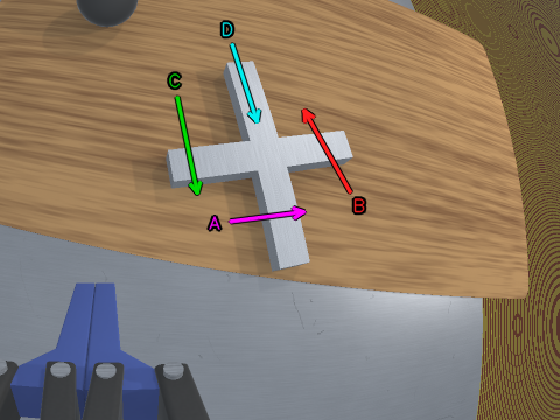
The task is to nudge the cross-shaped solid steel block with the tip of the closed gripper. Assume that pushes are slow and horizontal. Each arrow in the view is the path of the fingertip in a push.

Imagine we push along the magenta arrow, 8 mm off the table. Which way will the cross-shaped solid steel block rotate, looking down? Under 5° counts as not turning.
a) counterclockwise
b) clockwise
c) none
a
